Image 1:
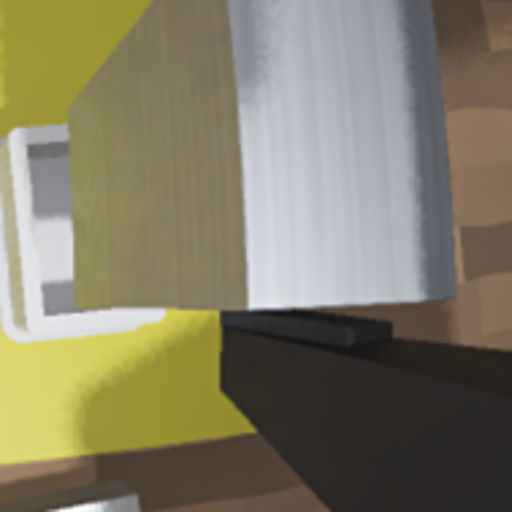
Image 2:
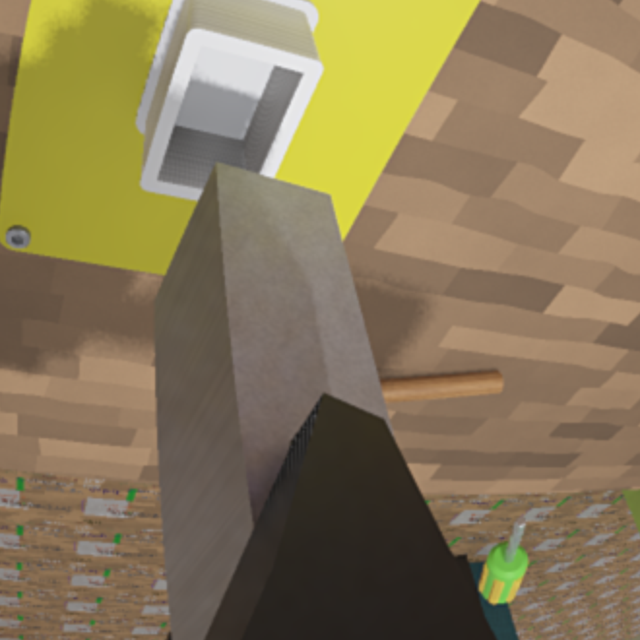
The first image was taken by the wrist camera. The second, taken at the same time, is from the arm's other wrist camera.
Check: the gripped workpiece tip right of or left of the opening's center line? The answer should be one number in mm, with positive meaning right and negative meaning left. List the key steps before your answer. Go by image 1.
Tip at (131, 206), opening at (88, 224)
Gap along the axis ≈ 30.5 mm
Pushed straight in, it lands at (88, 224)
Its miss has a component of 0.4 px left
Scale that way ≈ 5.89 px/mm
Offset = 0.4 / 5.89 = 0.1 mm
So: -0.1
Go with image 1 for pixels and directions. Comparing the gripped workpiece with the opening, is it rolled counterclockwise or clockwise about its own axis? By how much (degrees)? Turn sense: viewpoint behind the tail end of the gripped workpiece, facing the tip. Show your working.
Across its tip, its midline runs from (126, 107) to (134, 306)
Matched to the opening, that would run from (119, 107) to (141, 306)
So it's rolled about 4° clockwise
So: Clockwise, 4°
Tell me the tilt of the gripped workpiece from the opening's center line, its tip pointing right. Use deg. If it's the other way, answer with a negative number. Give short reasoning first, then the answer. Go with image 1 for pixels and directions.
Tip at (131, 206)
50 mm back along its center line: (261, 146)
If it were straight, that would be at (264, 147)
The difference has a component of 2.9 px left
At about 10.64 px/mm, that's 2.9 / 10.64 = 0.3 mm
Its tail end leans asin(0.3 / 50) = 0° that way
So: 0
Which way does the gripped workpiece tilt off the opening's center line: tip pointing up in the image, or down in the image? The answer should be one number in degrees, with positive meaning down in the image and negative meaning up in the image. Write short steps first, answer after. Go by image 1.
Tip at (131, 206)
50 mm back along its center line: (261, 146)
If it were straight, that would be at (264, 147)
The difference has a component of 0.0 px up in the image
At about 11.69 px/mm, that's 0.0 / 11.69 = 0.0 mm
Its tail end leans asin(0.0 / 50) = 0° that way
So: 0
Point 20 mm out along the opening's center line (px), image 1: (114, 213)
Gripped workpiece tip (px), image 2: (236, 249)
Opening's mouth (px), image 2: (226, 128)
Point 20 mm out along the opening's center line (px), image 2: (232, 201)
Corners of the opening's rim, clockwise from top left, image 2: (201, 45), (304, 72), (249, 199), (156, 180)
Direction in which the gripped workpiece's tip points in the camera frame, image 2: [-0.22, -0.73, 0.65]
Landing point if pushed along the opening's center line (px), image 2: (226, 128)
